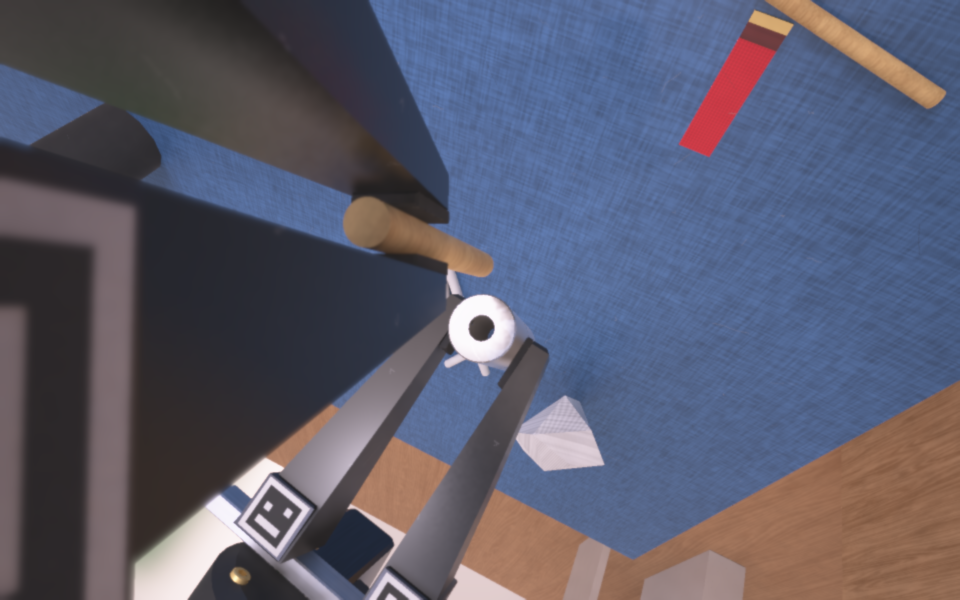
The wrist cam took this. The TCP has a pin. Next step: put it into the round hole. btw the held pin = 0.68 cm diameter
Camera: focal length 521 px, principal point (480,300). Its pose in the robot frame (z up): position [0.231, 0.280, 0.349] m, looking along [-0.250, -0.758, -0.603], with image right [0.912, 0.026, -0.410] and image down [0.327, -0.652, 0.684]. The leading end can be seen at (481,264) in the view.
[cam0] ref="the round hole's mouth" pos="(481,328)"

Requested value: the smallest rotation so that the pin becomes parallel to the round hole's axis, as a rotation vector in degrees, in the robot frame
[-9, -1, 2]
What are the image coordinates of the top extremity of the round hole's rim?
(481,314)
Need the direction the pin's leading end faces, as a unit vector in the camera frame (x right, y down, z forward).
[0.21, 0.01, 0.98]
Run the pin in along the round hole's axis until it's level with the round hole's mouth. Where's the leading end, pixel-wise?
(485,269)
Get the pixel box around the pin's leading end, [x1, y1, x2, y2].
[469, 252, 493, 277]
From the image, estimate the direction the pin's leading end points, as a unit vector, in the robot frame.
[-0.05, -0.74, -0.67]
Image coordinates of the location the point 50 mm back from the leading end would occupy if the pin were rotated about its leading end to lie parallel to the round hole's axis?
(425,198)
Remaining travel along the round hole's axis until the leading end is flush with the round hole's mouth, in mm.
Can't tell exactly when looking along the axis: roughly 0 to 12 mm. A look from the side would settle it.
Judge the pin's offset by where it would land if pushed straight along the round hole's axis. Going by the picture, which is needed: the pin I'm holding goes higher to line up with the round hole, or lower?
lower
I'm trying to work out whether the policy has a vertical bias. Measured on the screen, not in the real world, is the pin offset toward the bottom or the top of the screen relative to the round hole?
Top
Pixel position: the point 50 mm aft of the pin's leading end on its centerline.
(422,242)
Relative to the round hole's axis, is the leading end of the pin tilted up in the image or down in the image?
up
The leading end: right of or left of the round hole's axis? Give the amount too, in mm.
right, 1.1 mm
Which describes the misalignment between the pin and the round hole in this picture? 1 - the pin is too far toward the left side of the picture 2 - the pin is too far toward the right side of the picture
2
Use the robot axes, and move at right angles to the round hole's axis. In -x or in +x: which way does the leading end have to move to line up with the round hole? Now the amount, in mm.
+x, 5.0 mm
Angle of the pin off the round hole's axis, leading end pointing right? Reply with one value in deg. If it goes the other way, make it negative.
1
